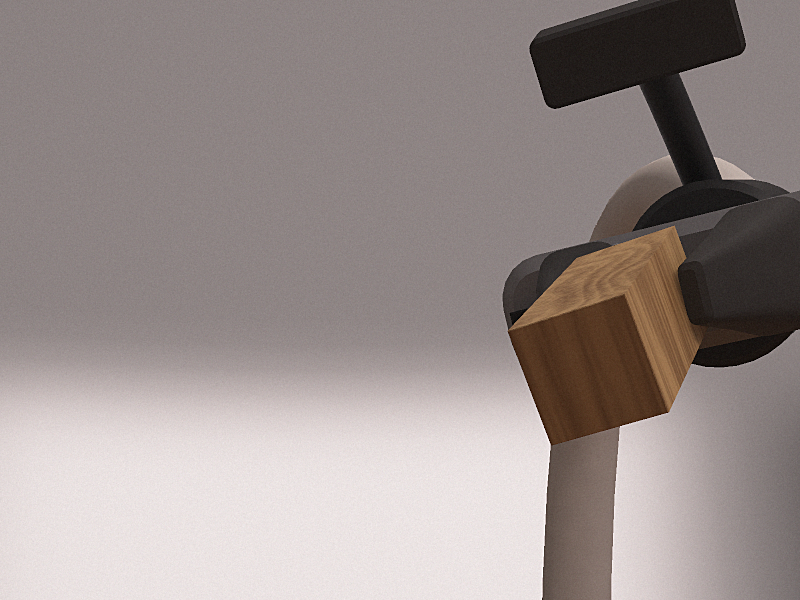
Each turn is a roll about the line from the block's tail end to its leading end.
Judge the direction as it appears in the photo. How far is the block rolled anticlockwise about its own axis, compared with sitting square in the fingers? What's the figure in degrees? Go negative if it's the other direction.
4.7
